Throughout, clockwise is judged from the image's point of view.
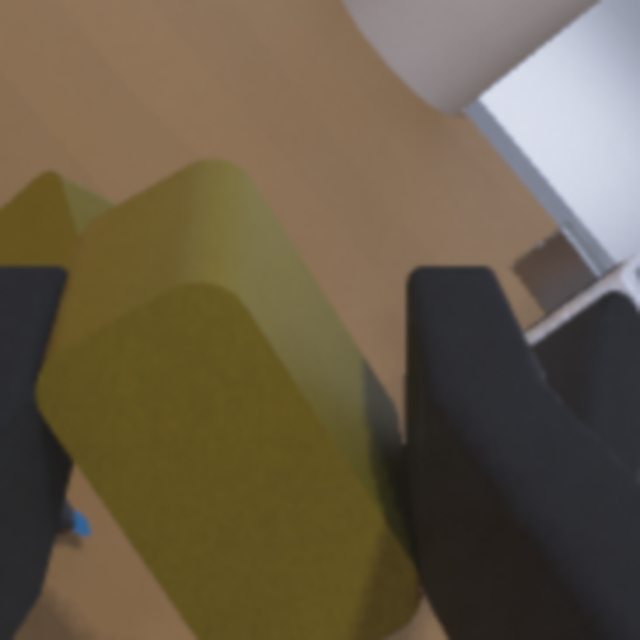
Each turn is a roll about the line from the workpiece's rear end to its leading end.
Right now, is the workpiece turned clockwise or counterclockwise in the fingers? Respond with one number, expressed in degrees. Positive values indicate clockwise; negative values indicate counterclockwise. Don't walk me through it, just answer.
-31

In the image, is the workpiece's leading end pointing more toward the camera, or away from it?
away

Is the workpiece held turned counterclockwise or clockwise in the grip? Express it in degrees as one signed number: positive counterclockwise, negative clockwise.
31
